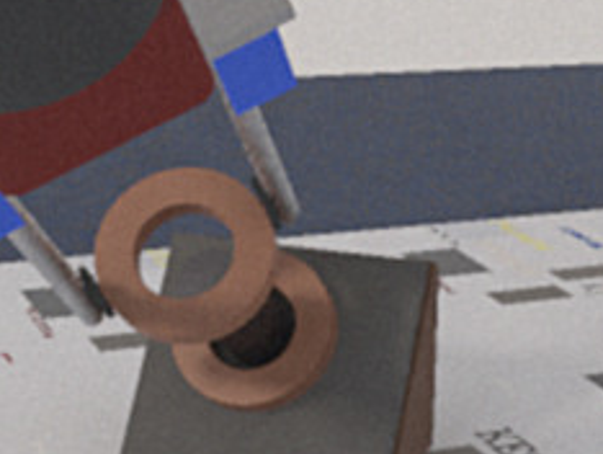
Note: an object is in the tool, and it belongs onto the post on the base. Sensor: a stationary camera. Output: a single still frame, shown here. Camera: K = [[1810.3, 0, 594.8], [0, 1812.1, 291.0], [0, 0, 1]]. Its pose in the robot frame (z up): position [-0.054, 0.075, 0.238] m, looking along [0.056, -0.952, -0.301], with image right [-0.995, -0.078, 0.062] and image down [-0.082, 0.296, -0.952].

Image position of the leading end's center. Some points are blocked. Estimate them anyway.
x=190, y=260
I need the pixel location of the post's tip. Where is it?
x=211, y=282
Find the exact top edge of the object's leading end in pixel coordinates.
x=196, y=179
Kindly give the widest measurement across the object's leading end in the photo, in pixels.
179 px
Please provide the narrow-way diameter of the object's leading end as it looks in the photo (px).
162 px
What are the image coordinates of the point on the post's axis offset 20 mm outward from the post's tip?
x=189, y=259
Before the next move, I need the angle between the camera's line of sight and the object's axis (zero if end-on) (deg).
23 degrees
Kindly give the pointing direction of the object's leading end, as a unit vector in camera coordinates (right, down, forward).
[-0.01, 0.32, 0.95]
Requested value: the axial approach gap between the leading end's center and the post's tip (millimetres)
3.0 mm
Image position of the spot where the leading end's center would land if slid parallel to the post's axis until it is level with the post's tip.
x=193, y=264
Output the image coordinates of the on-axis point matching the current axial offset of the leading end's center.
x=207, y=279
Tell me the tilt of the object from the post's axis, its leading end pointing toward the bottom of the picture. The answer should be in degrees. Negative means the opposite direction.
-1
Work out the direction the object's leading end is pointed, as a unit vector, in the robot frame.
[0.03, -0.81, -0.59]
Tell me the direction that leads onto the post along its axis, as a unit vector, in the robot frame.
[-0.08, -0.80, -0.59]
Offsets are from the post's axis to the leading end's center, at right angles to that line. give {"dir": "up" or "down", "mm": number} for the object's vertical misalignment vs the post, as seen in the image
{"dir": "up", "mm": 5.9}
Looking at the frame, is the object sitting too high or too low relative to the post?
Too high
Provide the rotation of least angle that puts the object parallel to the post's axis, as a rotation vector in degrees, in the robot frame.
[0, 4, -5]
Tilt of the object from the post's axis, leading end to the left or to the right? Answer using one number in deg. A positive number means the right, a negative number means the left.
-6
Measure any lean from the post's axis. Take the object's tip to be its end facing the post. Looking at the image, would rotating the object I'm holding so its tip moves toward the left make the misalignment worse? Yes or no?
Yes
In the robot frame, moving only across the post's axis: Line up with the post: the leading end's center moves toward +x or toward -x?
-x
